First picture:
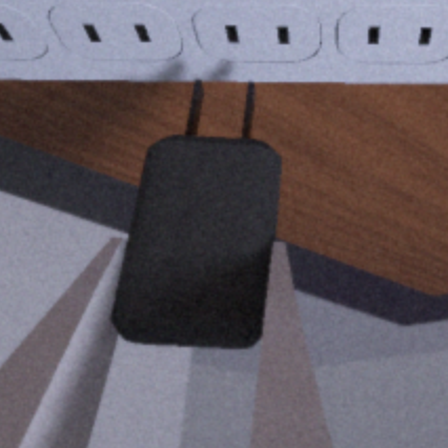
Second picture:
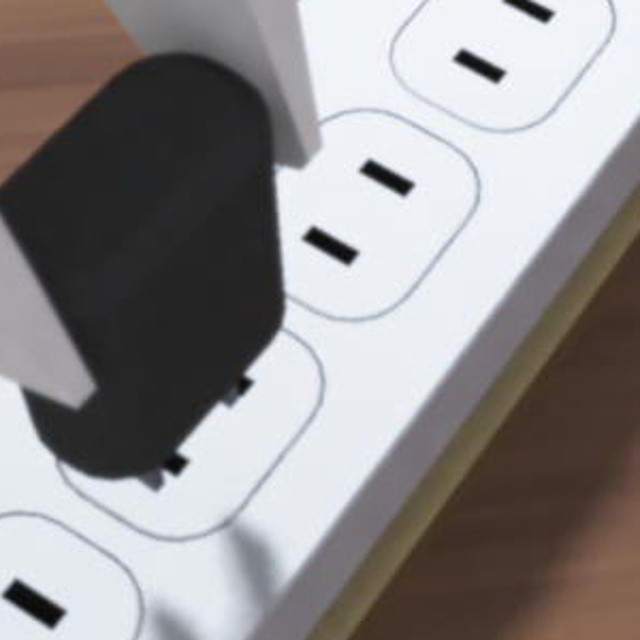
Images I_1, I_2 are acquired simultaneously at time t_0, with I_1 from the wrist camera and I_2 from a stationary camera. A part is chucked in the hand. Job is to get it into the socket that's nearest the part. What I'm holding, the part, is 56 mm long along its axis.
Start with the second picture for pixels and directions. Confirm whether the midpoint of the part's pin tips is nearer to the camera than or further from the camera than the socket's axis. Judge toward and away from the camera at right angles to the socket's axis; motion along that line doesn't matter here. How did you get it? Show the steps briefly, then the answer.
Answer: The second picture: leading end at [176, 432], socket at [191, 413]
The first picture: leading end at [226, 85], socket at [257, 34]
Let g be the gap along the axis, d the offset away from the second picture's camera, and s the offset to the right in the second picture
s ≈ -2.1 mm
In the second picture it looks -1.7 mm out along the axis: 0.47 g + 0.88 d + 0.01 s = -1.7
In the first picture it looks 13.0 mm out along the axis: 0.82 g - 0.48 d + 0.32 s = 13.0
Solving: g = 11.9 mm, d = -8.2 mm
Answer: Nearer
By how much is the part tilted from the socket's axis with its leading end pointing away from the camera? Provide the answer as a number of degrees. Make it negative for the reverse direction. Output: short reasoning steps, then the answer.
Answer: If it were straight, the part would be seen about 28° from end-on
It's seen about 26° from end-on
Its tail end leans 28 - 26 = 2° nearer to the camera, so its leading end points further from the camera
Answer: 2
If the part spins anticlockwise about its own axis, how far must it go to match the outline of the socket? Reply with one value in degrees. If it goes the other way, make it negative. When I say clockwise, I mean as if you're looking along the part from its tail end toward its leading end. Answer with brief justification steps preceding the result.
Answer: Across its leading end, its midline runs from [134, 479] to [217, 386]
Matched to the socket, that would run from [137, 481] to [215, 385]
So it's rolled about 3° clockwise
Answer: 3
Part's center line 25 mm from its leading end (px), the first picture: [211, 185]
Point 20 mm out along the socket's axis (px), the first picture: [250, 105]
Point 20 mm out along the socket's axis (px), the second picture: [175, 330]
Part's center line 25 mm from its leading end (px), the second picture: [155, 327]
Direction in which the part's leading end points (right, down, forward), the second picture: [-0.08, 0.54, 0.84]
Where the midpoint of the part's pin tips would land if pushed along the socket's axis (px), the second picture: [186, 478]
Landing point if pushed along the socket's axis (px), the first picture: [231, 45]
